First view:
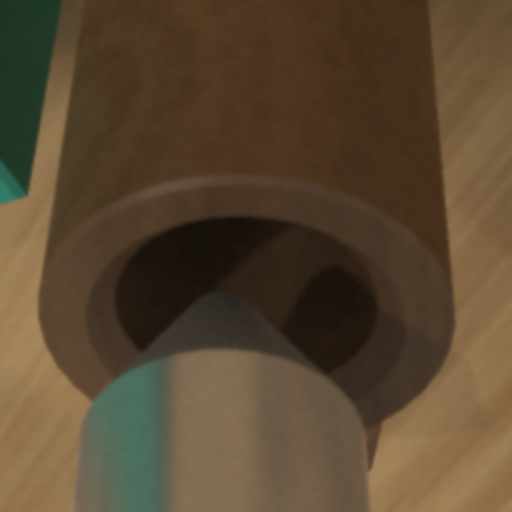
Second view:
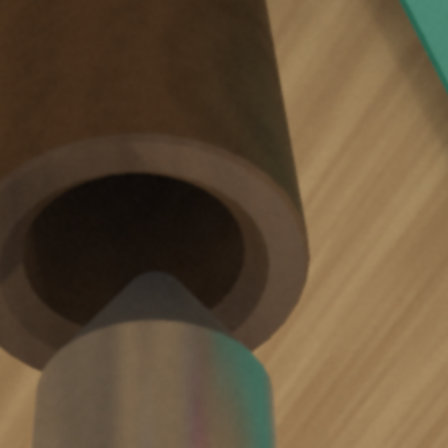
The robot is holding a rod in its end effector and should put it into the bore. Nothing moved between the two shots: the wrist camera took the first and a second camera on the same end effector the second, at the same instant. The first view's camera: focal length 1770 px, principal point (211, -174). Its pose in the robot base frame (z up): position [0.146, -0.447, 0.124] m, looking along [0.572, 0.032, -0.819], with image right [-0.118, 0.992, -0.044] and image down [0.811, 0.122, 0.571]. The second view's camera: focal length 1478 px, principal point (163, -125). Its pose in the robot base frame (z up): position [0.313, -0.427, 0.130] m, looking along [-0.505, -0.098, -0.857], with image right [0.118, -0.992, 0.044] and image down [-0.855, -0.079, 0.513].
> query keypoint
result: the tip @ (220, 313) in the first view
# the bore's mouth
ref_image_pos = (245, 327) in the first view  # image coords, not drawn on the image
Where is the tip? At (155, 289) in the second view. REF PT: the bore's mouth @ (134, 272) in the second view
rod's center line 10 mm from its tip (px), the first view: (221, 450)
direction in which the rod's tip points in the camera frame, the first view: [0.00, -0.54, 0.84]
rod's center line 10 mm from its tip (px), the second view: (154, 404)
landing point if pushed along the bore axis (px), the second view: (155, 286)
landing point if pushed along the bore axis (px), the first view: (221, 310)
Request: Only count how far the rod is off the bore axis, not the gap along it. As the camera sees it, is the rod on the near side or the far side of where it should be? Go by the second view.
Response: the far side
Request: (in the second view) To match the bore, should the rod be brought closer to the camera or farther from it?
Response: Closer
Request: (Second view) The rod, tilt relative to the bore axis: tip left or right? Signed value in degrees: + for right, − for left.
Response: 3
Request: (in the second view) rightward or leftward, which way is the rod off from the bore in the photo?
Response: rightward
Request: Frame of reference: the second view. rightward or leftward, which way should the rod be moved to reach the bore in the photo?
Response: leftward
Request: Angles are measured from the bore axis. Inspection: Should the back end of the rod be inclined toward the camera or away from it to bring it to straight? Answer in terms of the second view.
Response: The back end should be inclined 2° toward the camera.
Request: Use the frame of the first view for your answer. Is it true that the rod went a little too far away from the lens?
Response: No
